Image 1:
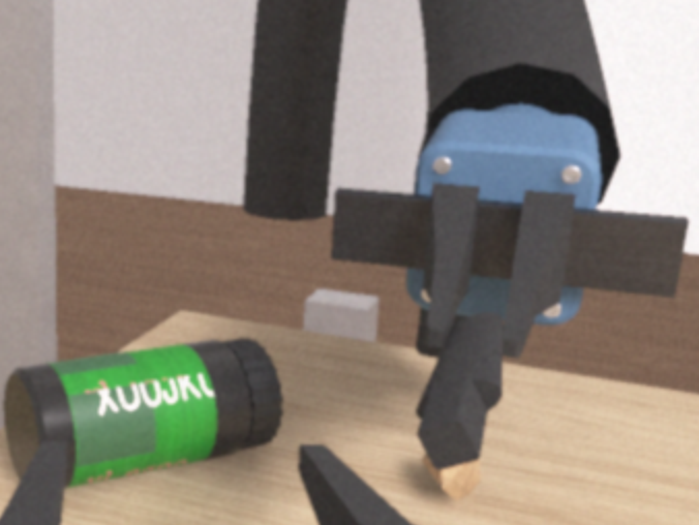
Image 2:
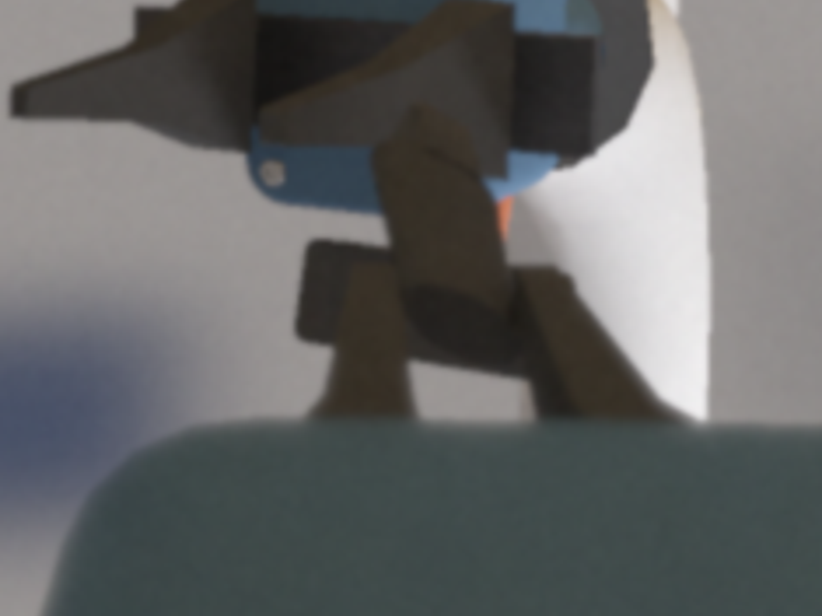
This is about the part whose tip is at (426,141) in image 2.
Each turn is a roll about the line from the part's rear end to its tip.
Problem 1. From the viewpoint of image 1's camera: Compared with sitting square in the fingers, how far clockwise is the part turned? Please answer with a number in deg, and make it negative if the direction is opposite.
-30
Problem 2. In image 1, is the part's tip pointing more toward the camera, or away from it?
Toward
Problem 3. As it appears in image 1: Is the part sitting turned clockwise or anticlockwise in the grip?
Anticlockwise
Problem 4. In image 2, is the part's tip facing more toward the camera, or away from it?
Away
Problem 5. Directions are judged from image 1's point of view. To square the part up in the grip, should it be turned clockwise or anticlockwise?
Clockwise
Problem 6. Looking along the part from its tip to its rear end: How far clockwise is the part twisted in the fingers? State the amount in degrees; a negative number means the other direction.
-30
